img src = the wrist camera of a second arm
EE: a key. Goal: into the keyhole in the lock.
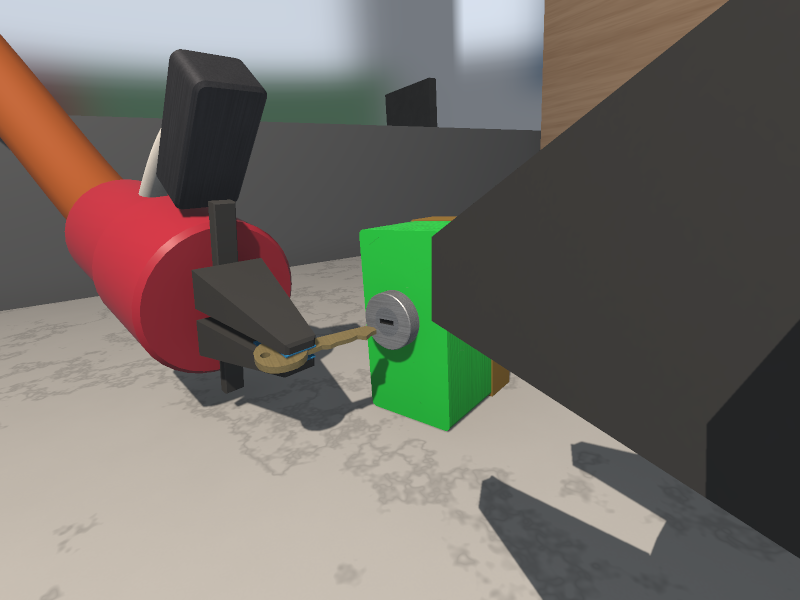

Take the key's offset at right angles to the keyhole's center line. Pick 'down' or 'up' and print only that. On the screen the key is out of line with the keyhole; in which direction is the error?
down
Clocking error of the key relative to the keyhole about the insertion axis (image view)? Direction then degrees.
CW 13 deg
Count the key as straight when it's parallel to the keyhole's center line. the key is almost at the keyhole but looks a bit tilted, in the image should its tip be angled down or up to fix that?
its tip should be angled up.
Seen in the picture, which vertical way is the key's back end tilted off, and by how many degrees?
Up, 9°
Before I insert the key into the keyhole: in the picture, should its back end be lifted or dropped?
Dropped
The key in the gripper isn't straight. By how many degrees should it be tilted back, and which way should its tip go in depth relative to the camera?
21°, tip away from the camera
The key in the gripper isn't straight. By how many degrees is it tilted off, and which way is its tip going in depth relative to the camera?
21°, tip toward the camera
